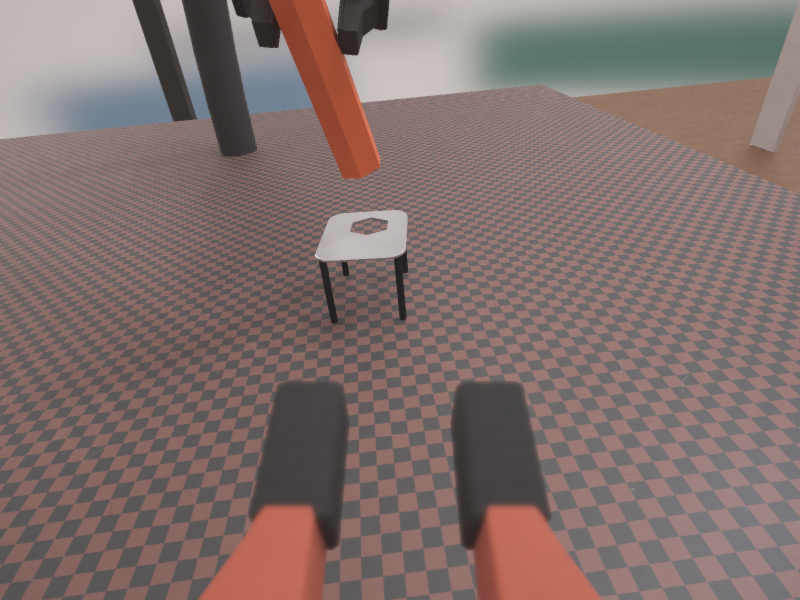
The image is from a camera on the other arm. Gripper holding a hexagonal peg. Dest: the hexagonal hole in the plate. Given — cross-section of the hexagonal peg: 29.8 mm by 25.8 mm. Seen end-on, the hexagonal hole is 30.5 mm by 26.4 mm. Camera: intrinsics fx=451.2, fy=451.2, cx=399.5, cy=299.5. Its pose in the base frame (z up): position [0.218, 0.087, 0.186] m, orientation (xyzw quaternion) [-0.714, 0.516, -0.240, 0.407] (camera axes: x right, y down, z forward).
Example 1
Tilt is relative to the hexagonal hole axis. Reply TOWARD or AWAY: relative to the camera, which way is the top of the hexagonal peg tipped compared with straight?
TOWARD
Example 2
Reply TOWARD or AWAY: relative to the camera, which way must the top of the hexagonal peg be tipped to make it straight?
AWAY
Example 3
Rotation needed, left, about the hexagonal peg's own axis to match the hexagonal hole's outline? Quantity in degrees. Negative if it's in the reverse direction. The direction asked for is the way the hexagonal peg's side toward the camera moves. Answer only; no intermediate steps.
3
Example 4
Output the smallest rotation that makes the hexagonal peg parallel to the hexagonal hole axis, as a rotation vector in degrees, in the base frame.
[9, 11, 0]
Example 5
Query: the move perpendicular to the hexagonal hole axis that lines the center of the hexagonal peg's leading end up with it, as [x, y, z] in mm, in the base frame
[0.0, 0.0, 0.0]
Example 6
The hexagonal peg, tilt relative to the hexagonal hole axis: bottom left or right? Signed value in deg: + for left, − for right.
-13
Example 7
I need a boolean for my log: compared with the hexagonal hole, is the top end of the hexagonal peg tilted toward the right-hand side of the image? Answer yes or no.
no
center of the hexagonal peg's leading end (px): (362, 168)
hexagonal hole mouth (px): (369, 225)
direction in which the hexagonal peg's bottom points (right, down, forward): [0.29, 0.72, 0.63]
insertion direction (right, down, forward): [0.08, 0.83, 0.55]
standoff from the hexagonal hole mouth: 41 mm
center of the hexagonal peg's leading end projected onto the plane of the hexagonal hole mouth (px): (369, 225)
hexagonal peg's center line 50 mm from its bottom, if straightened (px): (351, 87)
